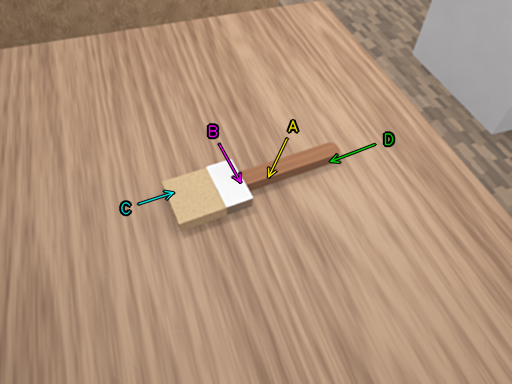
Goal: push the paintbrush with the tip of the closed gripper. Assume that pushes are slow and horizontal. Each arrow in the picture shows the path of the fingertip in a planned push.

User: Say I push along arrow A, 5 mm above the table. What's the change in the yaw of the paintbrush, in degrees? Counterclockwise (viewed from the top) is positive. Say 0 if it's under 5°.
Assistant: -13
